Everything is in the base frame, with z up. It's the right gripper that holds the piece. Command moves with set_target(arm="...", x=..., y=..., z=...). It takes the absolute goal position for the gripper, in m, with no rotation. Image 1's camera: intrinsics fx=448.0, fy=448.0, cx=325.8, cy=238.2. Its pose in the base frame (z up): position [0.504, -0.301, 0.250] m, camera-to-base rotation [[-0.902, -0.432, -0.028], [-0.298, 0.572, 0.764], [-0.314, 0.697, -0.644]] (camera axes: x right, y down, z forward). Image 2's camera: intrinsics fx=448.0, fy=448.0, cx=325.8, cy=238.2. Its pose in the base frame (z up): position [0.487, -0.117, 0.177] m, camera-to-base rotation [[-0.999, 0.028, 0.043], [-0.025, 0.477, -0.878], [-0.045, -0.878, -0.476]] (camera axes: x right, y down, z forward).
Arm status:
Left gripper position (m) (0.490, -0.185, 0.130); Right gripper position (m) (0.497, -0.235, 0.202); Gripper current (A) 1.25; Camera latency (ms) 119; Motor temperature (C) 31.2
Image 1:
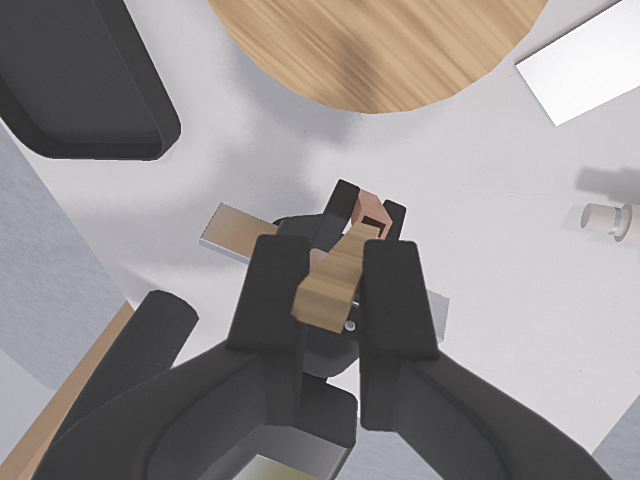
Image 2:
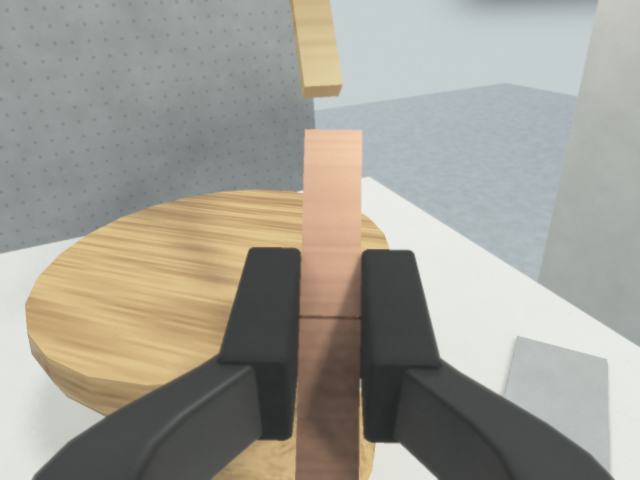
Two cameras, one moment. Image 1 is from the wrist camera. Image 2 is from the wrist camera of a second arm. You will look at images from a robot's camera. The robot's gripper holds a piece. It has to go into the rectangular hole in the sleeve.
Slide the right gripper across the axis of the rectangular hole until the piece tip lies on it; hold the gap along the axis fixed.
set_target(arm="right", x=0.495, y=-0.236, z=0.201)
